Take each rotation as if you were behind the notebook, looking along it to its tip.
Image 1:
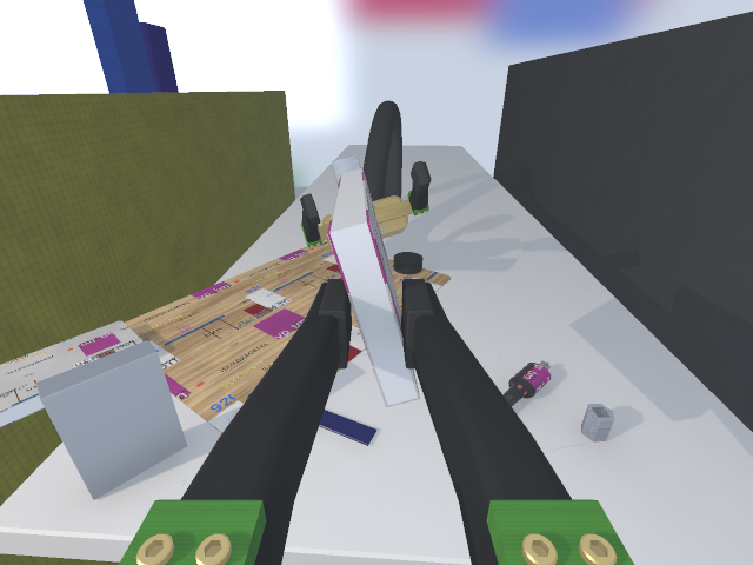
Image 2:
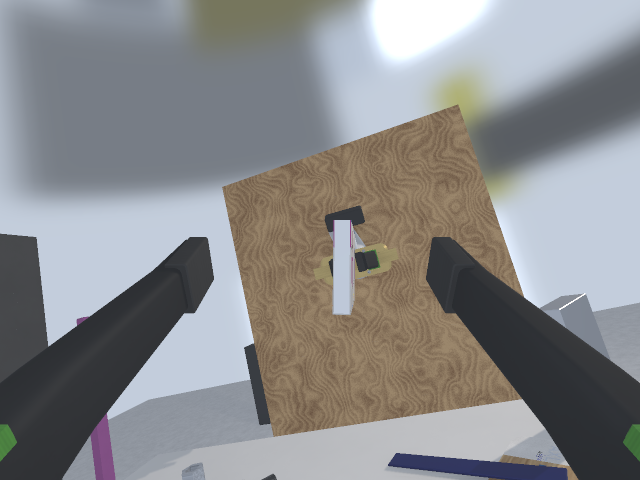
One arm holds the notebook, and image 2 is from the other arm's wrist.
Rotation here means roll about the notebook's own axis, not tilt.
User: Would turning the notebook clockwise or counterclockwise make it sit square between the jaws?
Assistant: clockwise
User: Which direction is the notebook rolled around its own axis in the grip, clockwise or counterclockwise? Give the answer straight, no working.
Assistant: counterclockwise
